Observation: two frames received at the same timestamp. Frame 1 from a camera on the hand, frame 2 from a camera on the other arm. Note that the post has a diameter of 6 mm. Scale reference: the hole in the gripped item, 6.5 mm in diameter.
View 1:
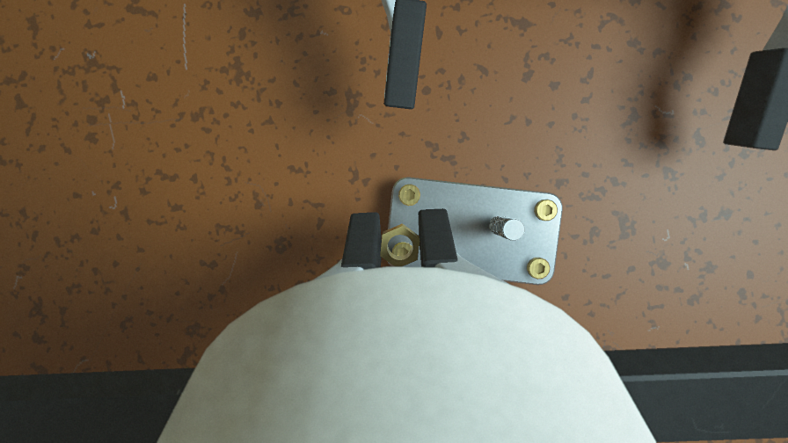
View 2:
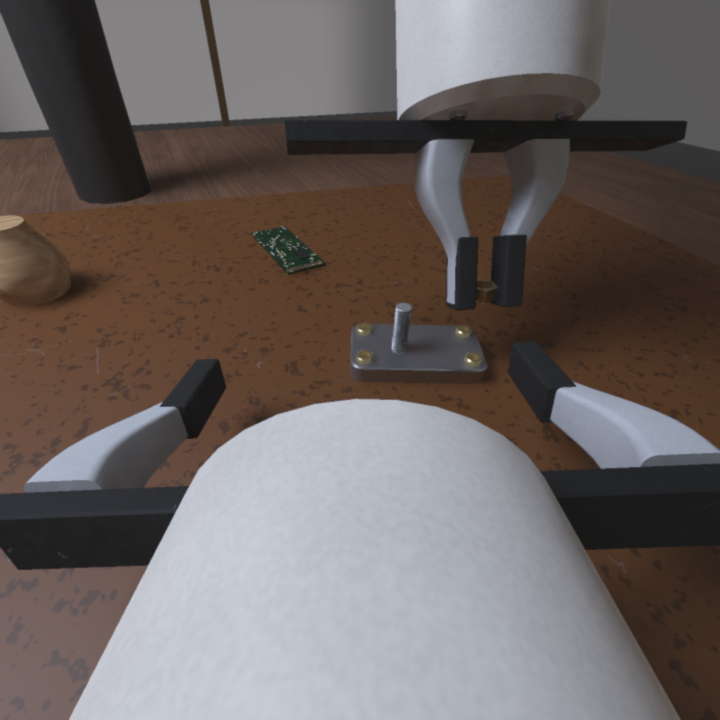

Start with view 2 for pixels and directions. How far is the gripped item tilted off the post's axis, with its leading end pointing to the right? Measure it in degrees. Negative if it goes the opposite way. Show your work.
Leading end at (480, 297)
10 mm back along its center line: (485, 272)
If it were straight, that would be at (486, 273)
The difference has a component of 1.4 px to the left
At about 2.86 px/mm, that's 1.4 / 2.86 = 0.5 mm
Its rear end leans asin(0.5 / 10) = 3° that way, so its leading end points to the right
So: 3
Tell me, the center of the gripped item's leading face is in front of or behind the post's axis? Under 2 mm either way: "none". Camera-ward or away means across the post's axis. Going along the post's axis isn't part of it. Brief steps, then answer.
View 2: leading end at (480, 297), post at (403, 306)
View 1: leading end at (399, 243), post at (513, 229)
Let g be the gap along the axis, d the offset away from view 2's camera, and s the offset to the right in view 2
s ≈ 26.6 mm
In view 2 it looks 6.7 mm out along the axis: 0.84 g + 0.54 d - 0.06 s = 6.7
In view 1 it looks 11.7 mm across the axis (down is positive): 0.99 d - 0.1 s = 11.7
Solving: g = 0.6 mm, d = 14.5 mm
So: behind
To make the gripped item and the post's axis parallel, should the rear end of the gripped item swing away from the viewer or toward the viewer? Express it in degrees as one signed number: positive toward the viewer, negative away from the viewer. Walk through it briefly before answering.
If it were straight, the gripped item would be seen about 60° from end-on
It's seen about 64° from end-on
Its rear end leans 64 - 60 = 4° away from the viewer, so its leading end points toward the viewer
So: 4
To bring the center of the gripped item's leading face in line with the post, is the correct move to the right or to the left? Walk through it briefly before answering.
Leading end at (480, 297), post at (403, 306)
Gap along the axis ≈ 0.6 mm
Pushed straight on, it lands at (479, 298)
Its miss has a component of 72.7 px to the right
Scale that way ≈ 2.74 px/mm
Offset = 72.7 / 2.74 = 26.5 mm
So: left
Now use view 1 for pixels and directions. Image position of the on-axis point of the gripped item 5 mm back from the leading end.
(400, 247)
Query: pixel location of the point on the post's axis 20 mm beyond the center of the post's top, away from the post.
(535, 235)
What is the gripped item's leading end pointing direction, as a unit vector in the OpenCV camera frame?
[0.01, -0.13, 0.99]
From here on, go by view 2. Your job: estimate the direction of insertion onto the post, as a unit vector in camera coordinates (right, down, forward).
[-0.03, 0.75, 0.66]
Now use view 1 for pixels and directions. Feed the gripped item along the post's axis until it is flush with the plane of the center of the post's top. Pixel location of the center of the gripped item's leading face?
(400, 243)
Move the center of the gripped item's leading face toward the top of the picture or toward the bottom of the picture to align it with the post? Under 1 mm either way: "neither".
up
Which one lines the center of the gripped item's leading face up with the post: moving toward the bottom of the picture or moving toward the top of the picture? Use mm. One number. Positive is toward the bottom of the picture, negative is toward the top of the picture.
-3.8
